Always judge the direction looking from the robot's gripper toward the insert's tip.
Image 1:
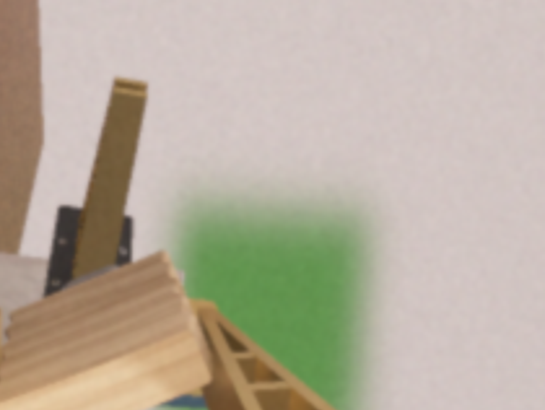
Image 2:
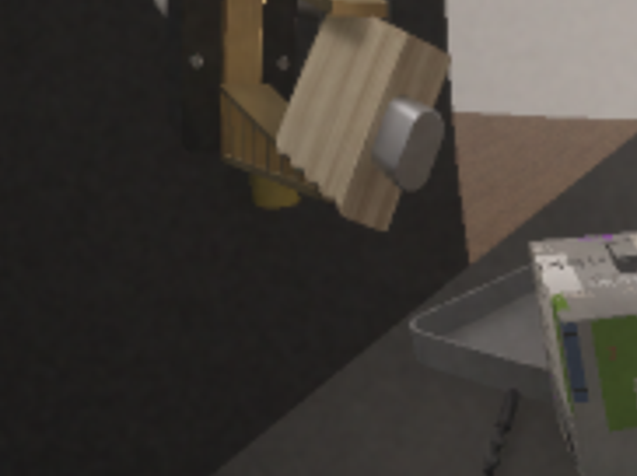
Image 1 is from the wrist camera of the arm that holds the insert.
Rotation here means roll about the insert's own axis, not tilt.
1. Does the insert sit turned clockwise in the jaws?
no
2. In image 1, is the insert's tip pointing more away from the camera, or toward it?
away
